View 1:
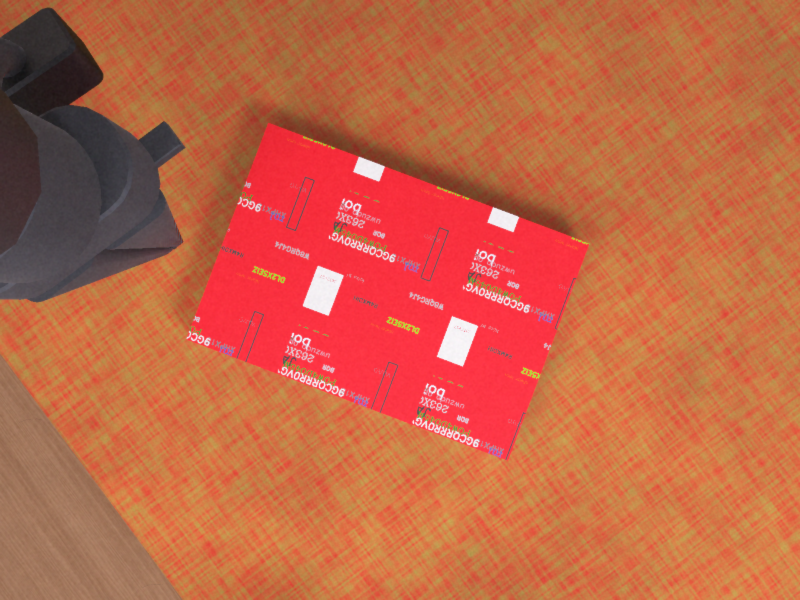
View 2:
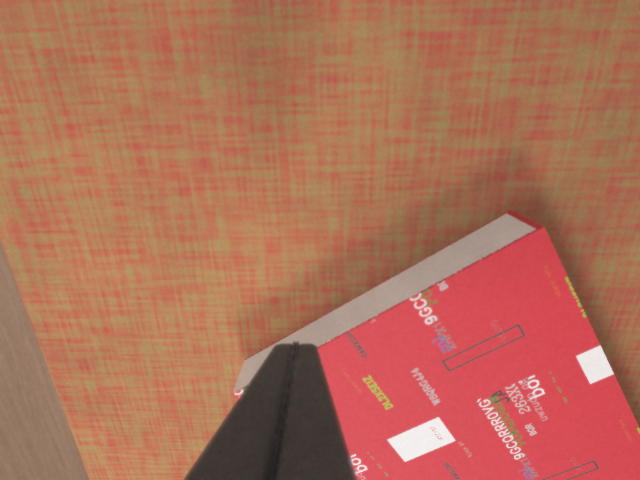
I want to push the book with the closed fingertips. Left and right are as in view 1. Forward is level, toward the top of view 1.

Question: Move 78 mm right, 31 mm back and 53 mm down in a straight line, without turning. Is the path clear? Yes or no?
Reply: No
